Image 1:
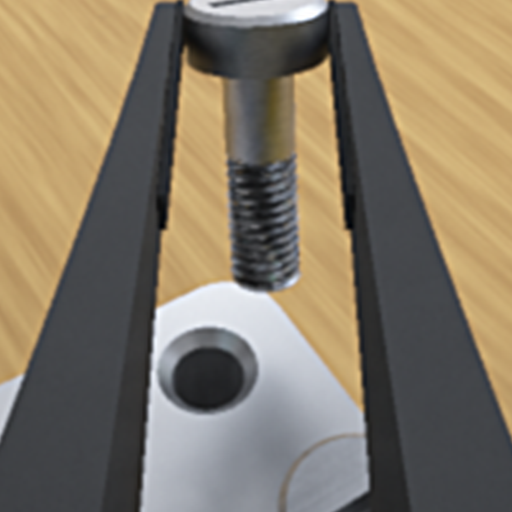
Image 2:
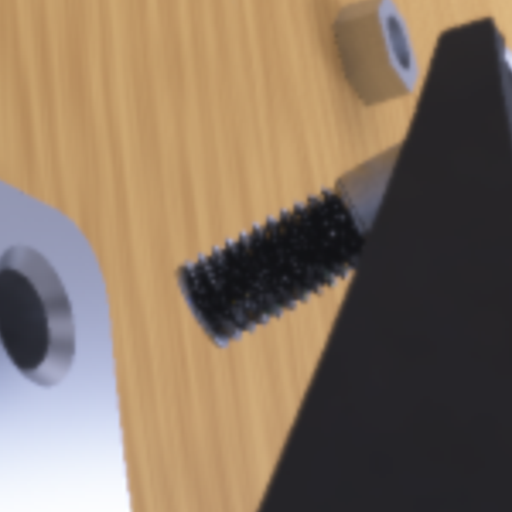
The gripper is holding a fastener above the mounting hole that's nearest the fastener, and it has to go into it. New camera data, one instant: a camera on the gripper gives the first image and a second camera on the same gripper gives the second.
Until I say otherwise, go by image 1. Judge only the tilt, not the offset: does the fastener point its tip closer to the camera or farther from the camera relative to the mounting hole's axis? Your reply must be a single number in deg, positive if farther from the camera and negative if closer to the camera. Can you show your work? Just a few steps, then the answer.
If it were straight, the fastener would be seen about 40° from end-on
It's seen about 60° from end-on
Its tail end leans 60 - 40 = 20° farther from the camera, so its tip points closer to the camera
Answer: -20
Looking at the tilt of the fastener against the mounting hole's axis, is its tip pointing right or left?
Right
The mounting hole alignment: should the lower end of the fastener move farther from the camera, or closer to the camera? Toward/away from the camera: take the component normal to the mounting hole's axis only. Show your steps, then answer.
Image 1: tip at (265, 276), mounting hole at (207, 368)
Image 2: tip at (198, 308), mounting hole at (35, 315)
Let g be the gap along the axis, d the offset away from image 1's camera, and s the offset to the right in image 1
s ≈ 8.5 mm
In image 1 it looks 11.7 mm out along the axis: 0.58 g + 0.81 d - 0.04 s = 11.7
In image 2 it looks 16.5 mm out along the axis: 0.84 g + 0.42 d + 0.34 s = 16.5
Solving: g = 13.7 mm, d = 5.1 mm
Answer: Closer
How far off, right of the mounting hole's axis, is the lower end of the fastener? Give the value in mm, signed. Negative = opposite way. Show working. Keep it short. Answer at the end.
Tip at (265, 276), mounting hole at (207, 368)
Gap along the axis ≈ 13.8 mm
Pushed straight in, it lands at (265, 338)
Its miss has a component of 58.2 px right
Scale that way ≈ 6.88 px/mm
Offset = 58.2 / 6.88 = 8.5 mm
Answer: 8.5
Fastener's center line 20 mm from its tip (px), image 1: (260, 143)
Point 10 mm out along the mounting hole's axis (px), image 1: (205, 323)
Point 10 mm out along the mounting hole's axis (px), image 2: (117, 294)
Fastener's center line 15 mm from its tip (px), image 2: (325, 238)
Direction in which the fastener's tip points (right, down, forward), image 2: [-0.87, 0.49, -0.09]
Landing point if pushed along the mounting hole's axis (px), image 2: (87, 336)
